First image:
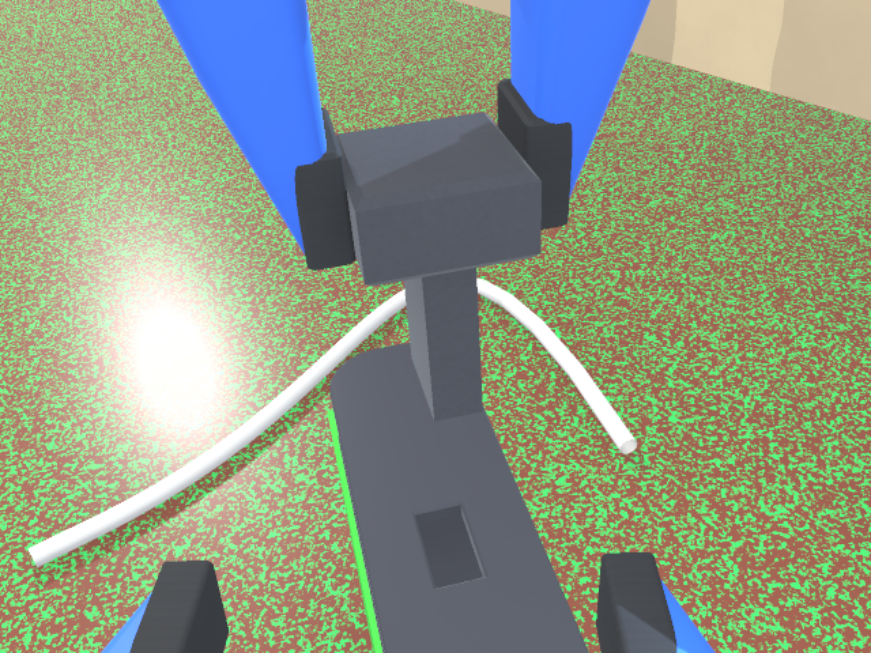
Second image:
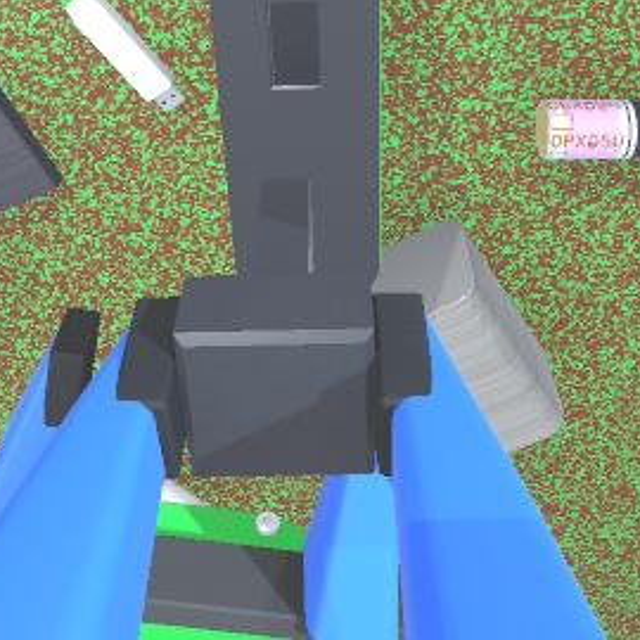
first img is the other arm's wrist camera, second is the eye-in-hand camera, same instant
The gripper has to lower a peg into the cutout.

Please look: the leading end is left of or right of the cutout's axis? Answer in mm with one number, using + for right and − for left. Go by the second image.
1.0
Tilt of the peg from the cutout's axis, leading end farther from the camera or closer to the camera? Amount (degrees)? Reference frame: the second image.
1° farther
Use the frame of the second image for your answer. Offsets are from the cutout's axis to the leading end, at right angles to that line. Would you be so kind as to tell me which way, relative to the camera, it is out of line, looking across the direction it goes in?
Away from the camera
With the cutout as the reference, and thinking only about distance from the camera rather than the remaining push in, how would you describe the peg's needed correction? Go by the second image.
Closer to the camera
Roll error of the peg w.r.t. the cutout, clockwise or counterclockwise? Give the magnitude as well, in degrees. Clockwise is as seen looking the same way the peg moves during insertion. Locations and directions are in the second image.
0°
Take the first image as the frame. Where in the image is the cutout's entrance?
[448, 543]
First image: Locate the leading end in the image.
[445, 383]
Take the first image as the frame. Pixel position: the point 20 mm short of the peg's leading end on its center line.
[436, 260]
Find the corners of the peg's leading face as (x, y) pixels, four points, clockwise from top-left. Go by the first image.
[411, 357], [455, 349], [482, 411], [434, 421]
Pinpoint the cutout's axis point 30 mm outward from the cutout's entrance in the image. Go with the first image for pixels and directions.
[437, 418]
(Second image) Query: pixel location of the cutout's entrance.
[294, 46]
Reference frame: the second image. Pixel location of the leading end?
[288, 223]
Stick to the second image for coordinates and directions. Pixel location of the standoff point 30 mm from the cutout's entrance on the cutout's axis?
[288, 126]
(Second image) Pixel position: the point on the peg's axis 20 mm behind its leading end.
[283, 317]
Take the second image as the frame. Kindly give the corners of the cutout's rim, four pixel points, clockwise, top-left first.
[268, 4], [316, 3], [319, 86], [273, 87]
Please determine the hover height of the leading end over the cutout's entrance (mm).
43.9
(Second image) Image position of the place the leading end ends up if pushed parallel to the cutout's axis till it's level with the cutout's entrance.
[296, 85]
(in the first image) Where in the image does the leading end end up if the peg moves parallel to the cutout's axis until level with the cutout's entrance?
[461, 579]
